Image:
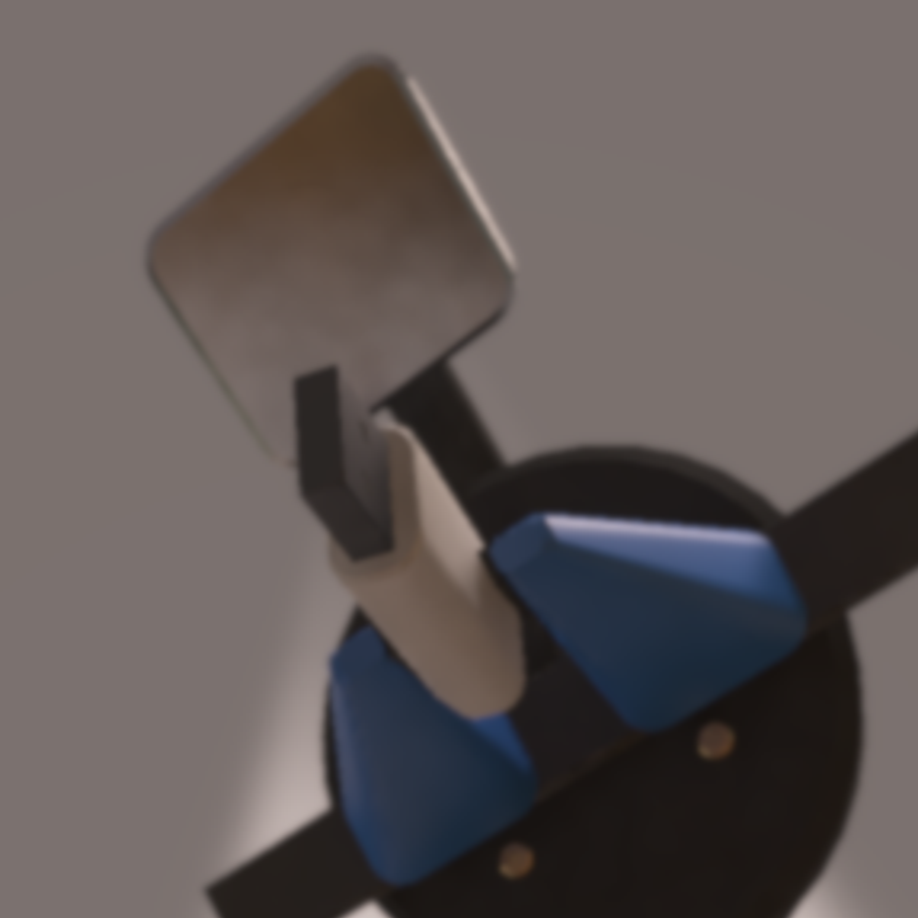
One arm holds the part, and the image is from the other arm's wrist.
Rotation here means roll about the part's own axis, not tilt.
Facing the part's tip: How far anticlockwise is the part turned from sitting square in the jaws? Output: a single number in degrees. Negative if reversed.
-20
